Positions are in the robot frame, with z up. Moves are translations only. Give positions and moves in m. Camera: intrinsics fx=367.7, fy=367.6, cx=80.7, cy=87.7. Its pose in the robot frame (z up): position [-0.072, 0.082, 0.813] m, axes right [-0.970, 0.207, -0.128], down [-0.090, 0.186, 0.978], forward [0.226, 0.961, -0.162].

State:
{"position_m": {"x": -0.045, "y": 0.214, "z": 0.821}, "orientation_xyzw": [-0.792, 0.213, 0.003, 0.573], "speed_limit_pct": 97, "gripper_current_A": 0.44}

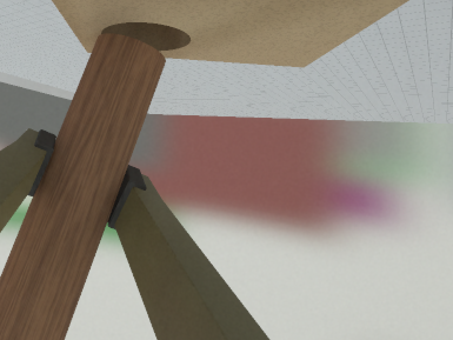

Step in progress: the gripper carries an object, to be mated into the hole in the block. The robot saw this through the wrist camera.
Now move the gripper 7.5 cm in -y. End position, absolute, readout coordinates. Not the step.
{"x": -0.045, "y": 0.139, "z": 0.821}
